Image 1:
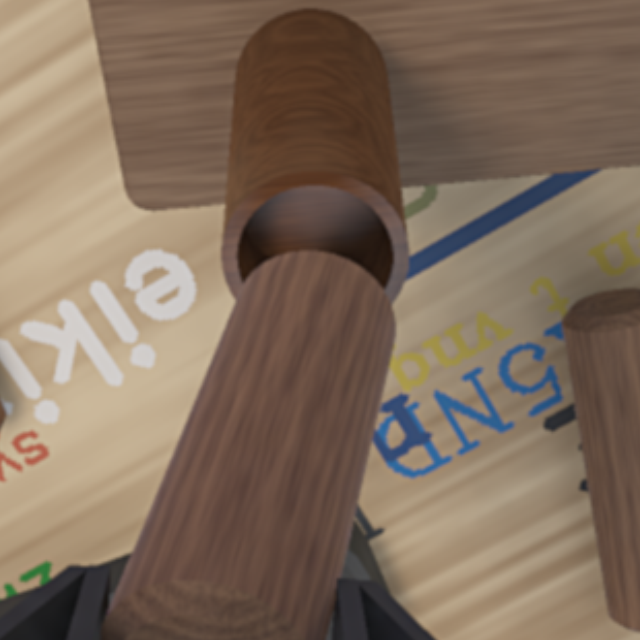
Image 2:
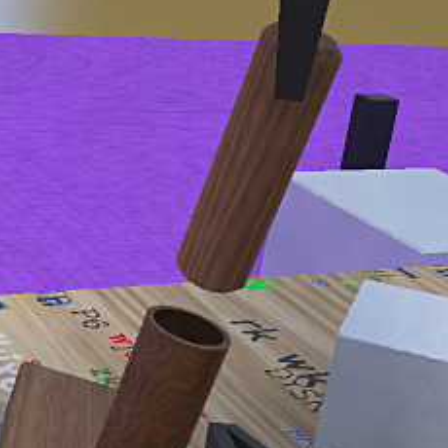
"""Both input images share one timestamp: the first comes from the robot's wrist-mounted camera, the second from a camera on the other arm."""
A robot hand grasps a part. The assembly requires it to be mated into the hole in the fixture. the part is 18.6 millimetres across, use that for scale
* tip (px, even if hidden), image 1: (317, 316)
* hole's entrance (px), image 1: (315, 258)
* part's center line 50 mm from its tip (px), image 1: (231, 586)
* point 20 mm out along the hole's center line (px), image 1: (317, 342)
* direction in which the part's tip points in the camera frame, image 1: [0.12, -0.59, 0.80]
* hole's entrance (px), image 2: (188, 326)
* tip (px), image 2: (208, 276)
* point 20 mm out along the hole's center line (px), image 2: (217, 256)
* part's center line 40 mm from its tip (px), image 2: (267, 130)
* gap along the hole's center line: 14.4 mm
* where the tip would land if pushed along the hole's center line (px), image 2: (188, 326)
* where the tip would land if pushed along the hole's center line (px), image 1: (316, 257)

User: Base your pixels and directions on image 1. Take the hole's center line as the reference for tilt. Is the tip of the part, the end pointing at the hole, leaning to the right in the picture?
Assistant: Yes

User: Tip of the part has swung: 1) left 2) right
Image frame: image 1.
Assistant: 2

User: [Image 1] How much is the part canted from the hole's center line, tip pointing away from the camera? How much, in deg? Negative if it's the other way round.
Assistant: 1
